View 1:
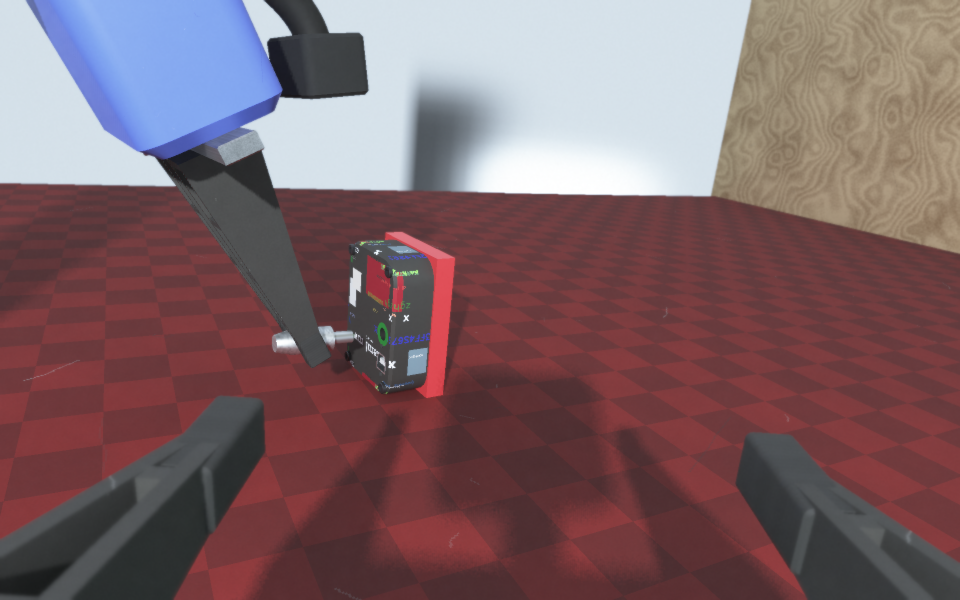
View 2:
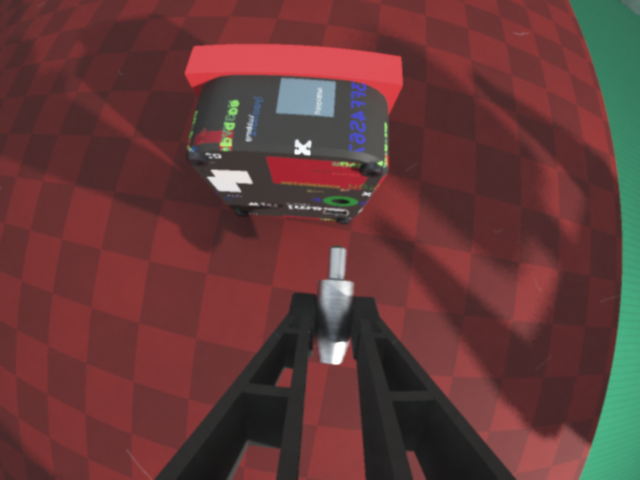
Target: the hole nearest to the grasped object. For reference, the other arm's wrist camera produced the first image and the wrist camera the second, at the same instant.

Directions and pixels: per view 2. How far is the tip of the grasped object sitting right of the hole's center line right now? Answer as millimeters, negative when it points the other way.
0.1
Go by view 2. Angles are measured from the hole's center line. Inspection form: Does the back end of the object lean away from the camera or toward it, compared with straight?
The back end leans 2° toward the camera.
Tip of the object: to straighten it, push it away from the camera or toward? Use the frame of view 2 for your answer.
Toward
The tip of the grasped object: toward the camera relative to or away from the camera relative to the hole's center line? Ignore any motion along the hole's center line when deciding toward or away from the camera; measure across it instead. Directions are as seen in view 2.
Toward
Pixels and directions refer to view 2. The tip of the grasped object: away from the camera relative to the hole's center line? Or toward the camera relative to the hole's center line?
Toward
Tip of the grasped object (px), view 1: (352, 336)
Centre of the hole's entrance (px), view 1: (382, 334)
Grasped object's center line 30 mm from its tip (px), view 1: (288, 342)
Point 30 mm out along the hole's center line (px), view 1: (321, 342)
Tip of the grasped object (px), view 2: (338, 246)
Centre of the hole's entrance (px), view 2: (340, 201)
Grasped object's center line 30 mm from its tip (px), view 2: (331, 342)
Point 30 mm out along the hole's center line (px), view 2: (334, 293)
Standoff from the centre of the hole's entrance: 15.1 mm
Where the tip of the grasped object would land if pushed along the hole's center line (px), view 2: (340, 200)
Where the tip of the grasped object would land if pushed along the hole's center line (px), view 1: (382, 332)
